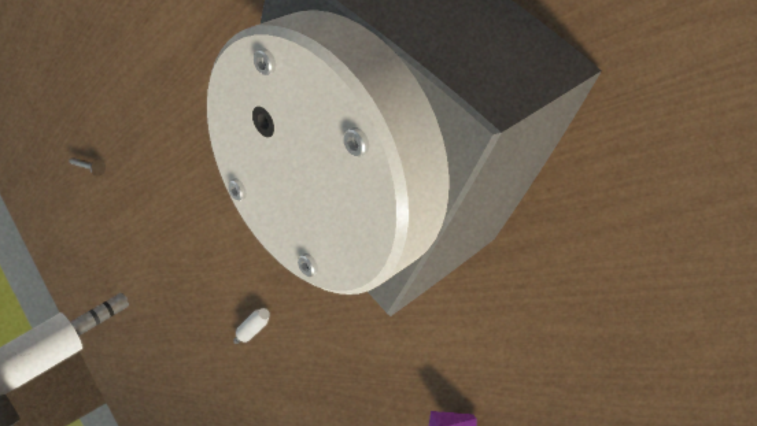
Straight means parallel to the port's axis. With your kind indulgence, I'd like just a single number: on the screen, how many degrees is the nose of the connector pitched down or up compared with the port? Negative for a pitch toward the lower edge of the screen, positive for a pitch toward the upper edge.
+2.2°

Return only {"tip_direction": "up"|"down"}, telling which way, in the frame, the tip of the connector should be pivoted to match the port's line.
{"tip_direction": "down"}

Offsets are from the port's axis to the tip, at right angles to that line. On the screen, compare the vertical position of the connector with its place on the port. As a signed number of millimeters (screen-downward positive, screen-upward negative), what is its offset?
+21.4 mm

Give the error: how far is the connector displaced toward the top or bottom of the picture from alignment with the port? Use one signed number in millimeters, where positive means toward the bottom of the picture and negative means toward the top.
+21.4 mm

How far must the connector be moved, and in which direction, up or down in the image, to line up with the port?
21.4 mm up

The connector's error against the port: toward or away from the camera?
Away
